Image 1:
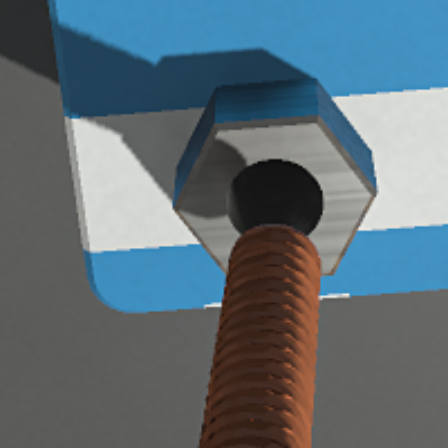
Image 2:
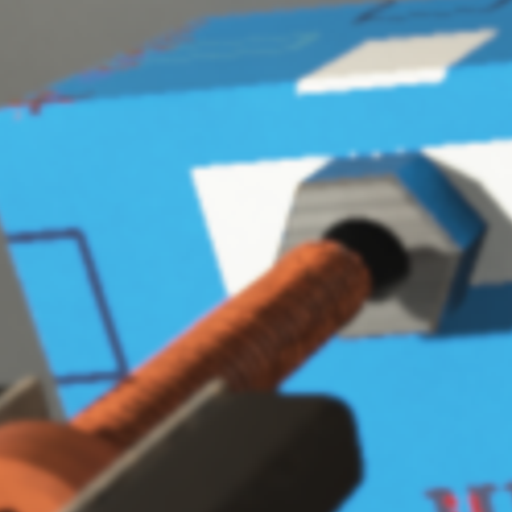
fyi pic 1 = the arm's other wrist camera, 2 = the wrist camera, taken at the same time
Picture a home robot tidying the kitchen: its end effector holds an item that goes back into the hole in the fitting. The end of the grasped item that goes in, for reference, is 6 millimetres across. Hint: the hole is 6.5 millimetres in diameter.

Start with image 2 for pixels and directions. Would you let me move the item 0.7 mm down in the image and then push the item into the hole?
No. Tilt the item's back end 4° left and 3° down in the image, pivoting on its tip. Then make that move, and guide it straight in.
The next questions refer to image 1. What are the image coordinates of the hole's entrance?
(274, 203)
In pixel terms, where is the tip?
(275, 261)
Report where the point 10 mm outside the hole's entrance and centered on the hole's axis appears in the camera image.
(276, 281)
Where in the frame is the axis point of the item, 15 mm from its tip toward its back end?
(258, 414)
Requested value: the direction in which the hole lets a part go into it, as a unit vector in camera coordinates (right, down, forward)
[0.02, -0.30, 0.95]
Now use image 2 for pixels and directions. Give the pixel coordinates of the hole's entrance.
(364, 260)
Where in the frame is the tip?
(327, 281)
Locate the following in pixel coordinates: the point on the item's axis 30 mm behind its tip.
(136, 441)
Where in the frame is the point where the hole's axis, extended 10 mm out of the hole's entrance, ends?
(306, 310)
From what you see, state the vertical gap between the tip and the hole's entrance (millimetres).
6.4 mm
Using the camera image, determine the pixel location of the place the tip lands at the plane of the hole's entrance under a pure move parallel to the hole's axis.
(363, 251)
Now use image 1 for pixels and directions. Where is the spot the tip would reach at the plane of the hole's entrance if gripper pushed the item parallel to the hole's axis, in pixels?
(273, 212)
